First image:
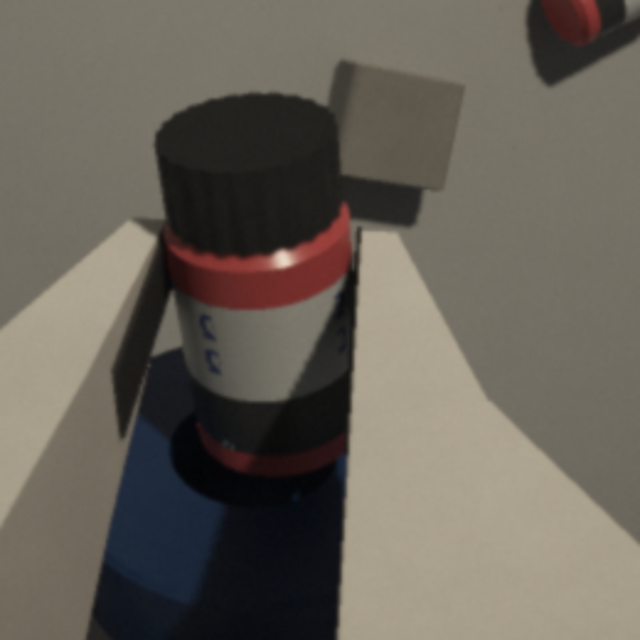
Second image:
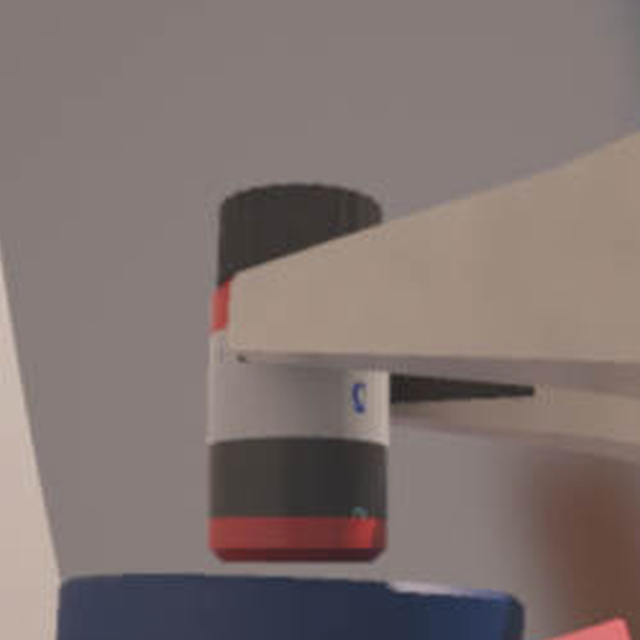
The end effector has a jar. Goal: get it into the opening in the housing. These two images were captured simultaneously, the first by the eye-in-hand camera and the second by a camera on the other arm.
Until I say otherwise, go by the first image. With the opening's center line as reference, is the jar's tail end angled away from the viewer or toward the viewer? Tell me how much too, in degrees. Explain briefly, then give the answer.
Leading end at (283,428)
50 mm back along its center line: (247,144)
If it were straight, that would be at (282,145)
The difference has a component of 2.3 px away from the viewer
At about 3.42 px/mm, that's 2.3 / 3.42 = 0.7 mm
Its tail end leans asin(0.7 / 50) = 1° that way, so its leading end points toward the viewer
Answer: 1 degree away

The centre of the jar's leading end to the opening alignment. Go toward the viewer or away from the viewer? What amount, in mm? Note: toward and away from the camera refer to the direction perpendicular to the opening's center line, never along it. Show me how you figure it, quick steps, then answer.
The first image: leading end at (283,428), opening at (254,447)
The second image: leading end at (297,563), opening at (283,594)
Let g be the gap along the axis, d the offset away from the first image's camera, and s the offset to the right in the first image
s ≈ 4.7 mm
In the first image it looks 2.9 mm out along the axis: 0.73 g + 0.68 d - 0.01 s = 2.9
In the second image it looks 1.9 mm across the axis (right is positive): -0.97 d + 0.25 s = 1.9
Solving: g = 4.7 mm, d = -0.7 mm
Answer: 0.7 mm away

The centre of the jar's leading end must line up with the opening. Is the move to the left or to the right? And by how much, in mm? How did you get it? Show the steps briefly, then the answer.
Leading end at (283,428), opening at (254,447)
Gap along the axis ≈ 4.8 mm
Pushed straight in, it lands at (283,450)
Its miss has a component of 29.4 px to the right
Scale that way ≈ 6.31 px/mm
Offset = 29.4 / 6.31 = 4.7 mm
Answer: 4.7 mm left

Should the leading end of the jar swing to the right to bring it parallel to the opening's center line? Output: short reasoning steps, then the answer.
Leading end at (283,428)
50 mm back along its center line: (247,144)
If it were straight, that would be at (282,145)
The difference has a component of 35.3 px to the left
At about 7.53 px/mm, that's 35.3 / 7.53 = 4.7 mm
Its tail end leans asin(4.7 / 50) = 5° that way, so its leading end points to the right
Answer: no
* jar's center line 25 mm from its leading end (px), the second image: (298,389)
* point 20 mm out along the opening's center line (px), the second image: (288,452)
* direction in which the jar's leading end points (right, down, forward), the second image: [0.01, 0.99, -0.12]
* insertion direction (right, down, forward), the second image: [-0.02, 0.98, -0.21]
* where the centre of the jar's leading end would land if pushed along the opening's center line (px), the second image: (296,596)

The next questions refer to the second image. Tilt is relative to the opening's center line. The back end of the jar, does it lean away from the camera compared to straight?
No

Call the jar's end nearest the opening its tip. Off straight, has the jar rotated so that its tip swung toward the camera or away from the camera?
Away from the camera
